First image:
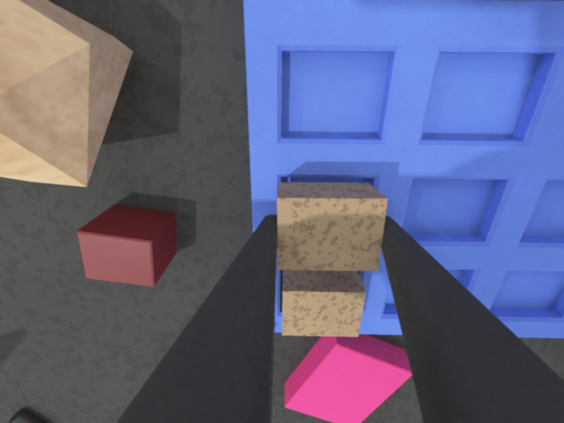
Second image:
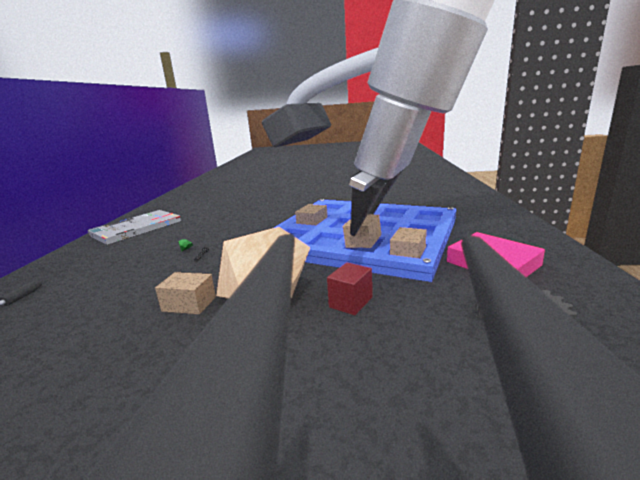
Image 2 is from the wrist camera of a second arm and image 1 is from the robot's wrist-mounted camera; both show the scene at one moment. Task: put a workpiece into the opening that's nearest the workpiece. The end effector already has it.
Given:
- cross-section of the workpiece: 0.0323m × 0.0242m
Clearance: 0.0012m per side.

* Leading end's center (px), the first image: (322, 213)
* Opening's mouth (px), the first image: (325, 211)
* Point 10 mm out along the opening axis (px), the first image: (329, 223)
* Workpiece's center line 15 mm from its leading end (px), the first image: (327, 229)
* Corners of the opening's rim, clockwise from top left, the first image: (280, 177), (376, 179), (366, 241), (280, 240)
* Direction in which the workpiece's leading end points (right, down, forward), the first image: [0.02, -0.33, 0.95]
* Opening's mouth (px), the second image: (364, 242)
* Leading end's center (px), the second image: (364, 240)
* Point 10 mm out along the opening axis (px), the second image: (364, 232)
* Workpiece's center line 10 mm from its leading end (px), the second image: (362, 230)
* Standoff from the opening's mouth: 2.6 mm
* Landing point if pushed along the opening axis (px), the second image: (364, 243)
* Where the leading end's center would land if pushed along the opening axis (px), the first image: (321, 211)

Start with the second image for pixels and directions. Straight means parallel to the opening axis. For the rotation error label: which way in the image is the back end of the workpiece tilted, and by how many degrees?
Left, 6°

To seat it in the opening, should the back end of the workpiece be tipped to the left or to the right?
right

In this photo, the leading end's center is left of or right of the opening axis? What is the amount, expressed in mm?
0.7 mm left

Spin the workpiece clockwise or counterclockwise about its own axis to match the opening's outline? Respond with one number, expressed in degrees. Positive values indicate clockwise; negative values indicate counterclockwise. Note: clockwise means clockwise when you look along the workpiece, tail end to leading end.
+1

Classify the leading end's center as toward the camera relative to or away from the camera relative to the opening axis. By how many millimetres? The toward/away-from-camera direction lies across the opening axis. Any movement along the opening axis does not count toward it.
1.5 mm toward

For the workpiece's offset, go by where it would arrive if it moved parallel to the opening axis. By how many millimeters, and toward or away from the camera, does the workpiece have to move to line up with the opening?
1.5 mm away from the camera.

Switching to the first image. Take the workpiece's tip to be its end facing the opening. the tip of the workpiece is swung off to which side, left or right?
left

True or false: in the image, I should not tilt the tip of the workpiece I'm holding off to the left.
True
